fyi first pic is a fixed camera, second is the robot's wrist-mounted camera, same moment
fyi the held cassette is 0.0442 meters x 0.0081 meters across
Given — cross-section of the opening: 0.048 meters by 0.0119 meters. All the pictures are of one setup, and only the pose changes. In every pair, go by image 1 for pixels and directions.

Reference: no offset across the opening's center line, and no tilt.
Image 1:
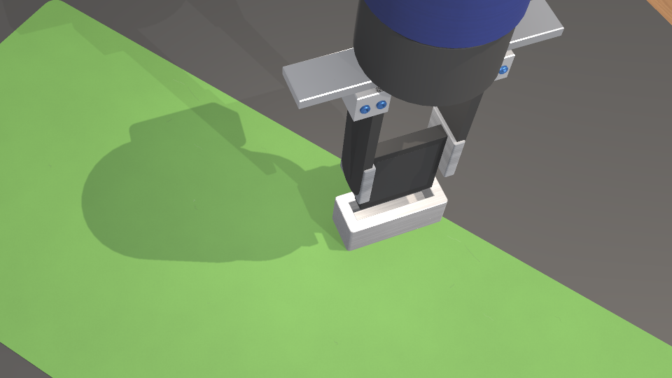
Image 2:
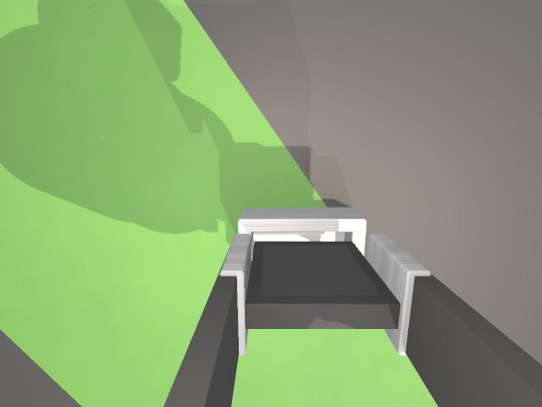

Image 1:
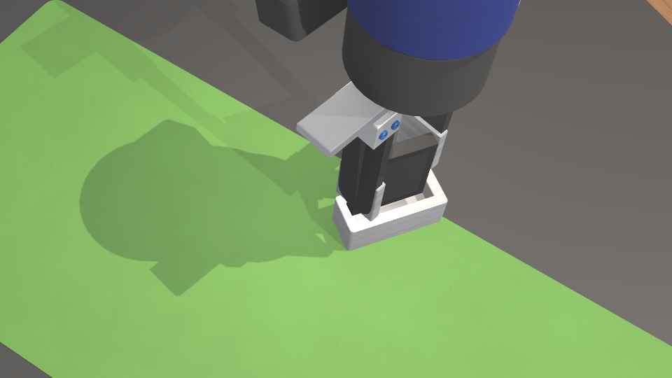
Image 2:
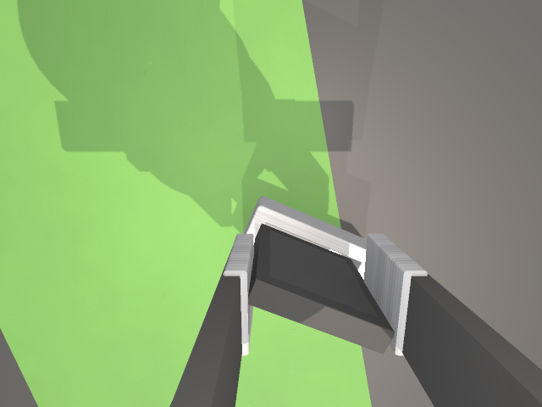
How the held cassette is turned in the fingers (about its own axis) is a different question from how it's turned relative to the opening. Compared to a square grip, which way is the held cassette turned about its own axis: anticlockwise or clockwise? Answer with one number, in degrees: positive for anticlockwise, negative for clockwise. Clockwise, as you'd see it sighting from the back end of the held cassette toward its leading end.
-23
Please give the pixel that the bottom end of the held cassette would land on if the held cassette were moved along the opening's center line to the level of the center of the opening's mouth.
(384, 198)
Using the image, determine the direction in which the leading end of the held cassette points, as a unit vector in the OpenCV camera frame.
[-0.09, 0.51, 0.86]

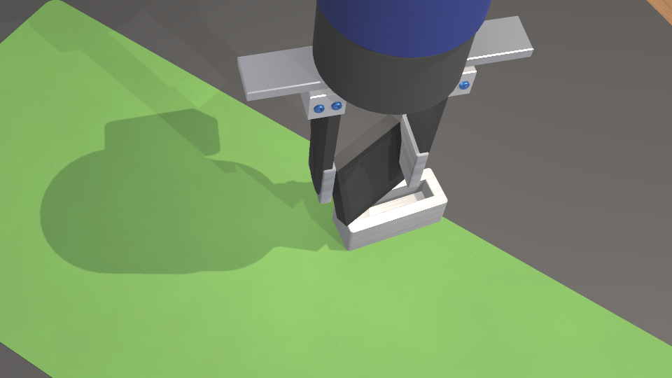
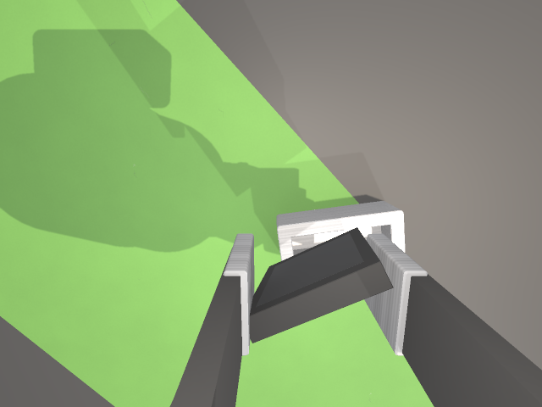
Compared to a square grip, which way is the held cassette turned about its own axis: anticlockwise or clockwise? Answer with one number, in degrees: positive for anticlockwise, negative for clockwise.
27
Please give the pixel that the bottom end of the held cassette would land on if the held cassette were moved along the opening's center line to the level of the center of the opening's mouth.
(369, 207)
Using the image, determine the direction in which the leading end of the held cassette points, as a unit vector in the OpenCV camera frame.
[0.10, 0.57, 0.81]

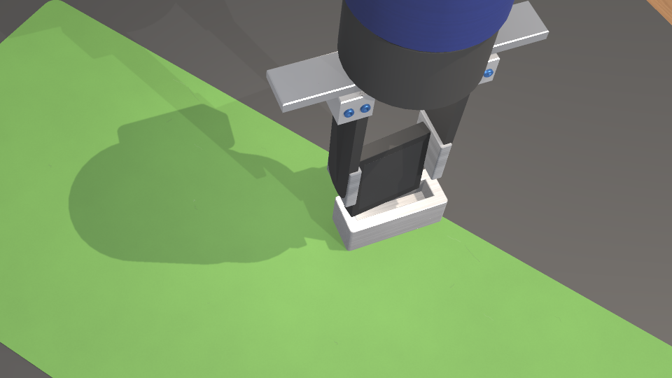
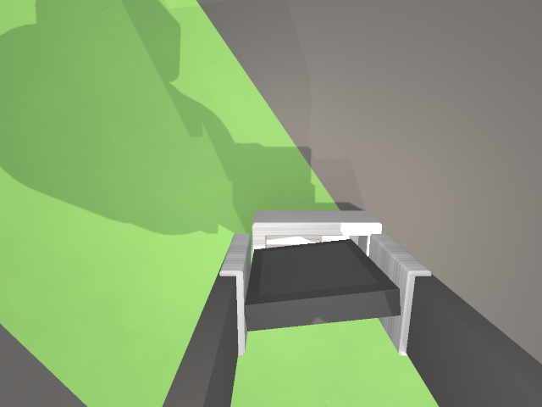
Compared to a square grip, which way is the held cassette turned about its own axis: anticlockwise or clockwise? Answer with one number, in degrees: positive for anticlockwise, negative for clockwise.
6
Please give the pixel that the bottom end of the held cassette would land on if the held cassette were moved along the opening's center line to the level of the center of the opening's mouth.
(380, 202)
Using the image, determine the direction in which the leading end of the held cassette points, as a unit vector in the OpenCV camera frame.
[-0.06, 0.57, 0.82]

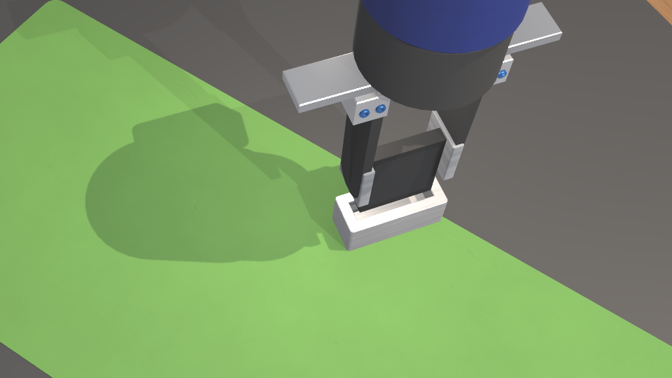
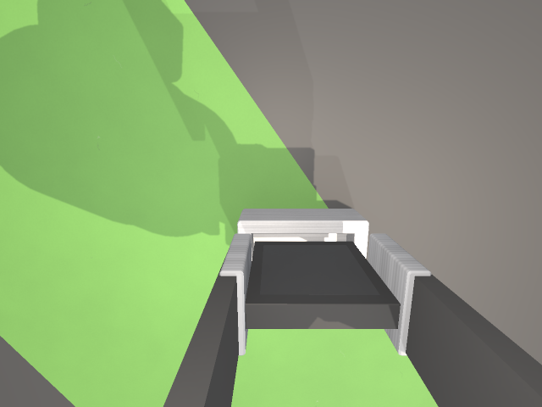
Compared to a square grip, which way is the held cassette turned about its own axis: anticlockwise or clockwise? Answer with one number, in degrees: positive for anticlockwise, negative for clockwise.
0
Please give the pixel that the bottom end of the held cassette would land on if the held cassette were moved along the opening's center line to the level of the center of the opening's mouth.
(391, 199)
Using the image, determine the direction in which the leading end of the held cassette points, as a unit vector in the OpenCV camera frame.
[-0.08, 0.52, 0.85]

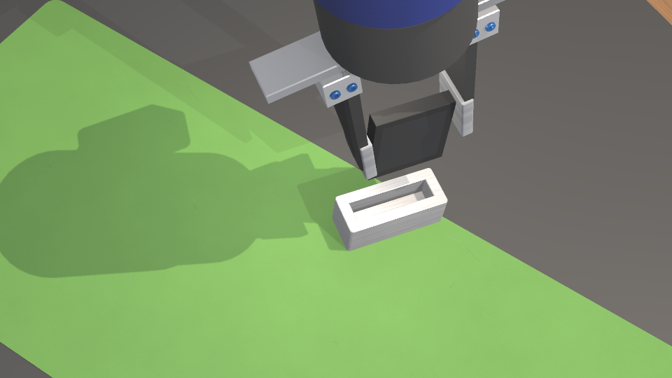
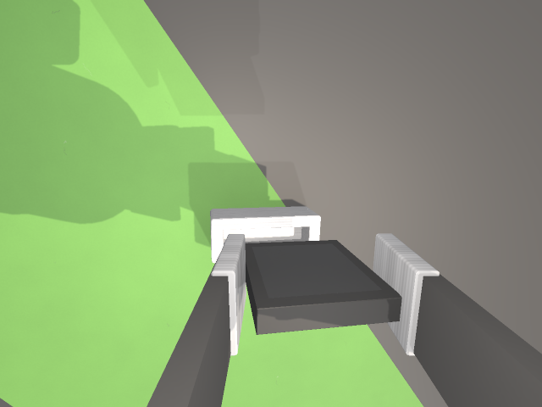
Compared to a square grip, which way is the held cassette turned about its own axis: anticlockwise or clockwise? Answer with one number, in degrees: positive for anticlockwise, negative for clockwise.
-2
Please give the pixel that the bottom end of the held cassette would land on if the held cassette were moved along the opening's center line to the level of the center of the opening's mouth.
(395, 190)
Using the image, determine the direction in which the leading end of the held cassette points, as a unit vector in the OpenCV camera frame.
[-0.05, 0.51, 0.86]
